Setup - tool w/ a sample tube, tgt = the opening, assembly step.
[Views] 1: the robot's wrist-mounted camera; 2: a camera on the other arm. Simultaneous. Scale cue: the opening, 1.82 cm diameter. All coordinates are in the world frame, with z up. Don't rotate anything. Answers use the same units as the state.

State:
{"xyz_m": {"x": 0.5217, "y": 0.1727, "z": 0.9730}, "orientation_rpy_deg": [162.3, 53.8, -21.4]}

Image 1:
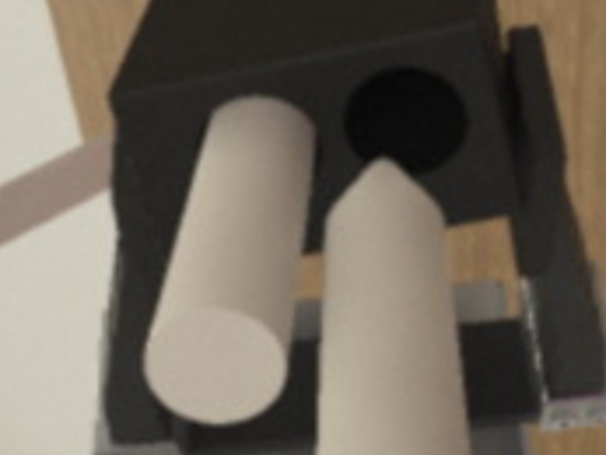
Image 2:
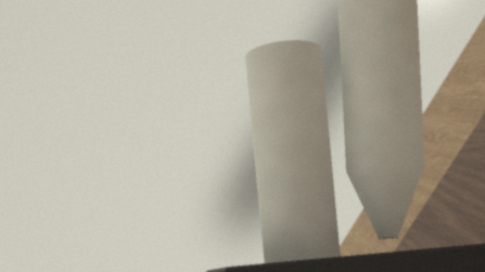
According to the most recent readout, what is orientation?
[162.3, 53.8, -21.4]
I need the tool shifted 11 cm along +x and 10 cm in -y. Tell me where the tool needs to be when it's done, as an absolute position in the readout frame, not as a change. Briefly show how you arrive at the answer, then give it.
Now at {"x": 0.5217, "y": 0.1727, "z": 0.9730}
Move by {"x": 0.1100, "y": -0.1000, "z": 0.0000}
x: 0.5217 + 0.1100 = 0.6317
y: 0.1727 - 0.1000 = 0.0727
z: 0.9730 + 0.0000 = 0.9730
So: {"x": 0.6317, "y": 0.0727, "z": 0.9730}
